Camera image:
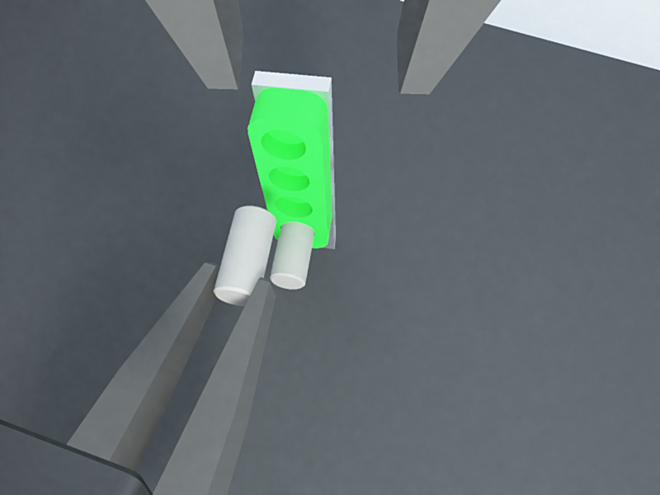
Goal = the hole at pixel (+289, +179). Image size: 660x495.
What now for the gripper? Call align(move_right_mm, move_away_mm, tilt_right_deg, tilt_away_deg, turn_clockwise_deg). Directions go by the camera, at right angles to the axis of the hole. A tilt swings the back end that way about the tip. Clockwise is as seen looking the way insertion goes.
align(12.5, -3.6, 0, 0, 0)
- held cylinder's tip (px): [256, 215]
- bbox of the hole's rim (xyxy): [268, 166, 309, 191]
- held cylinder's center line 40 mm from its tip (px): [238, 285]
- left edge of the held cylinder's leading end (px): [237, 211]
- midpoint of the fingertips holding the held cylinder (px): [242, 276]
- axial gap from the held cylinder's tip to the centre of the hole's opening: 24.8 mm
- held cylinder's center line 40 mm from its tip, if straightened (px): [238, 285]
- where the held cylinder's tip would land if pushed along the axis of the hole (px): [265, 177]
